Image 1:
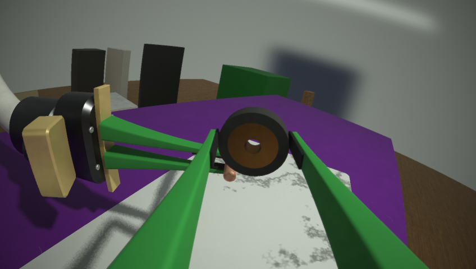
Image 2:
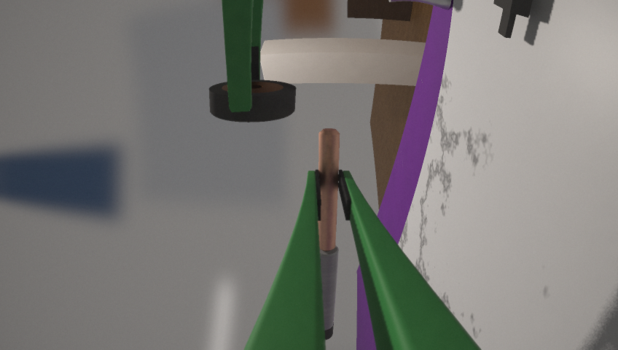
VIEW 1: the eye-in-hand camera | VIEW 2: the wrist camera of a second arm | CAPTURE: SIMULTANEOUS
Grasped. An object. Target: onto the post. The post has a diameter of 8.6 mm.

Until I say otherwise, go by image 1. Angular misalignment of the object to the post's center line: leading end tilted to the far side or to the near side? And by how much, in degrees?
near side, 2°

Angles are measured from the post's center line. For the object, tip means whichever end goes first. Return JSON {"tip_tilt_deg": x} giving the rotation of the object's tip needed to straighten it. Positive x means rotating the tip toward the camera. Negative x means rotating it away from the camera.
{"tip_tilt_deg": -2}

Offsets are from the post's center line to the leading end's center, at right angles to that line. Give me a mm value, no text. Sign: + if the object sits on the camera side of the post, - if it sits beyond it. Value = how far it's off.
31.8

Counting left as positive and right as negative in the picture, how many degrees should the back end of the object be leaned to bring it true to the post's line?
-10°
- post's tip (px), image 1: [229, 177]
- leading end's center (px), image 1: [254, 138]
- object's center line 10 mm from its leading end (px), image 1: [252, 146]
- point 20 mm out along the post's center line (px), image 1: [228, 196]
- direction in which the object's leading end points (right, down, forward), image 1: [0.18, -0.42, 0.89]
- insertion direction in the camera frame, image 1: [0.00, -0.38, 0.92]
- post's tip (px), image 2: [329, 129]
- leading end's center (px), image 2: [252, 109]
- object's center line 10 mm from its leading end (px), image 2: [252, 88]
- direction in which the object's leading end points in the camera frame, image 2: [-0.07, 0.88, 0.47]
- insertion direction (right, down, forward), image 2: [0.00, 0.95, 0.32]
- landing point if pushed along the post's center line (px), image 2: [253, 125]
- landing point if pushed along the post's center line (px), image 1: [254, 133]

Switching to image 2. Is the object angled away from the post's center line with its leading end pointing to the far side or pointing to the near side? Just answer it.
far side

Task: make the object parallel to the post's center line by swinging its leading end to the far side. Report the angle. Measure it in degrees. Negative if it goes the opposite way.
-10
